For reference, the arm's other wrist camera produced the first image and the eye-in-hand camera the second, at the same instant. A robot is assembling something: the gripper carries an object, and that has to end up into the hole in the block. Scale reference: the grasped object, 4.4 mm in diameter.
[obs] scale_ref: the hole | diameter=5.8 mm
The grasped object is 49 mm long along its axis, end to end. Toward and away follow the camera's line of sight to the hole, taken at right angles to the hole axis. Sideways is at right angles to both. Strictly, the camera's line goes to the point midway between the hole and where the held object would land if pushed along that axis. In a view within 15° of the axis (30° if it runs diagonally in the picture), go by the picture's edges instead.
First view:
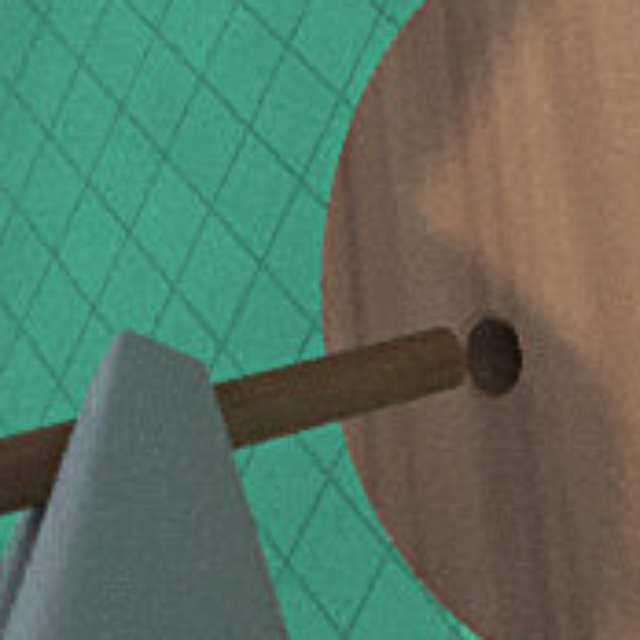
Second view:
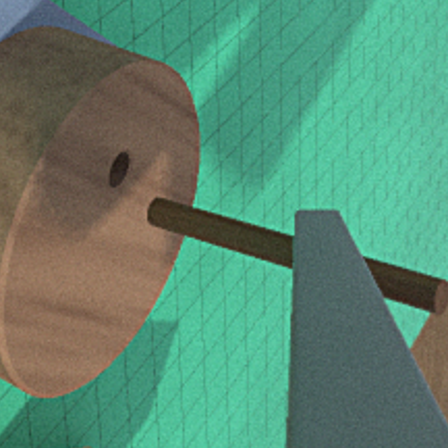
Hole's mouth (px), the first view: (488, 356)
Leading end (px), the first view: (444, 358)
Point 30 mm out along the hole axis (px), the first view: (188, 351)
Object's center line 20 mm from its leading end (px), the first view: (229, 415)
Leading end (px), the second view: (156, 211)
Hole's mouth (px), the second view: (121, 170)
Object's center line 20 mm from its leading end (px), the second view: (260, 242)
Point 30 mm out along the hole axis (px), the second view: (284, 237)
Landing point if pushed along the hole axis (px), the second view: (110, 191)
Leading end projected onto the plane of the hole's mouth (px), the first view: (525, 359)

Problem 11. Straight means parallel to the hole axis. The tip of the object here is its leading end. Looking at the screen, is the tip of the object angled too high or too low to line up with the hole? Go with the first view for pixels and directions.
Too high

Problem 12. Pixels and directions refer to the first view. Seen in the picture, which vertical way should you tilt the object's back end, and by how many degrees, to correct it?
Up, 11°

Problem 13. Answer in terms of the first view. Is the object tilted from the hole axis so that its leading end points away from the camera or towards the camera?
Towards

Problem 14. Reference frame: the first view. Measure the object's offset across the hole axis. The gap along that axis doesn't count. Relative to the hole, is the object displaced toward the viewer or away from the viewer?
Toward the viewer

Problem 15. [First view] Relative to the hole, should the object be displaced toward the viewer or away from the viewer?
Away from the viewer

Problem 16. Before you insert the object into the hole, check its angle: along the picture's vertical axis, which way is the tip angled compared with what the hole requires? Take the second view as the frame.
Down

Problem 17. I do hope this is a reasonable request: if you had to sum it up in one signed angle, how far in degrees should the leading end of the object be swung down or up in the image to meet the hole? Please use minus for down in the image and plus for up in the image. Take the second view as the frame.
+5°

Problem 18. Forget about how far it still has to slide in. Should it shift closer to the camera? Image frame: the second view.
No

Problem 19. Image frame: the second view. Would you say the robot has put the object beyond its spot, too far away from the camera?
No
